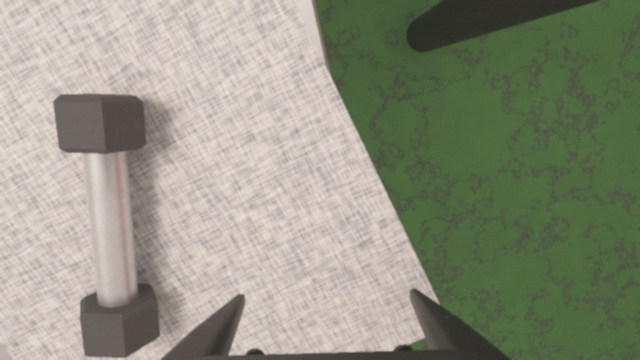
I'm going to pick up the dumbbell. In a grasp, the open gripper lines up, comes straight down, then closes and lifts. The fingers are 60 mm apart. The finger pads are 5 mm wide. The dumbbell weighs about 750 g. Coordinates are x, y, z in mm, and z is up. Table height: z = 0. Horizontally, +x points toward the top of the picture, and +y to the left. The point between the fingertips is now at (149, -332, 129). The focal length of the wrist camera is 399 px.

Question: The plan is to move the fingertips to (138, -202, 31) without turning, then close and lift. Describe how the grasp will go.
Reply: It slips out of the fingers as they lift.

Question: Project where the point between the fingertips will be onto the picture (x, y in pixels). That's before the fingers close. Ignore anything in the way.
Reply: (110, 228)

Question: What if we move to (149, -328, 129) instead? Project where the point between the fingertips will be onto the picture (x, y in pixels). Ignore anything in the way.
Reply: (316, 296)

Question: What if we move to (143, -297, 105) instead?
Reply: (244, 279)

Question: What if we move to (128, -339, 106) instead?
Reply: (342, 311)

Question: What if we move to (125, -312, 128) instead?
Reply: (274, 350)

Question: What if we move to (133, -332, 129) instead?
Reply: (327, 333)

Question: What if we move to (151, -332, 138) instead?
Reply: (327, 303)

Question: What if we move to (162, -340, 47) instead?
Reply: (338, 197)

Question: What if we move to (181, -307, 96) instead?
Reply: (266, 187)
